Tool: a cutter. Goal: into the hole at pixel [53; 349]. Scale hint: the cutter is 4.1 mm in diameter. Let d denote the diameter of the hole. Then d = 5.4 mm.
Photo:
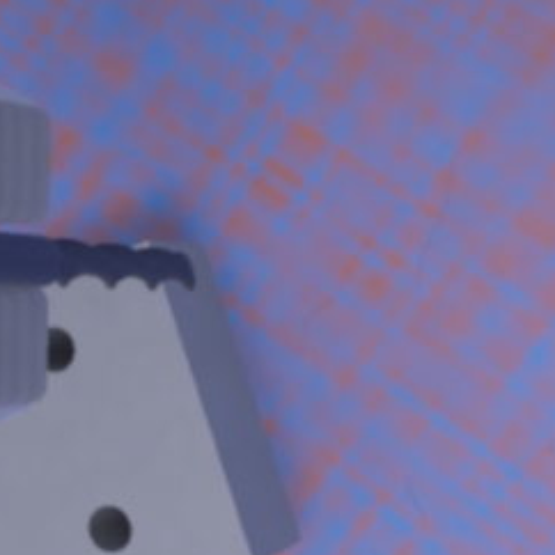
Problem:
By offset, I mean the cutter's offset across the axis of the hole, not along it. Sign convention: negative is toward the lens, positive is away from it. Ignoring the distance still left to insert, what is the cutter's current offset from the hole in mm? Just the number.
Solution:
-24.9

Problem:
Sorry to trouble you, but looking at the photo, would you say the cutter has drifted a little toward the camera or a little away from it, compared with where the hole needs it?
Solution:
toward

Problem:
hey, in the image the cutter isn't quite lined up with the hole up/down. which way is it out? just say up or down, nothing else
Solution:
up

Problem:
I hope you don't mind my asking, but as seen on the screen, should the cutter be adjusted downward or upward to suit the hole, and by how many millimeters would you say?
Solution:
Downward, 7.3 mm

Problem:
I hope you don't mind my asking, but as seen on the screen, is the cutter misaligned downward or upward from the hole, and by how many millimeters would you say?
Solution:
Upward, 7.3 mm
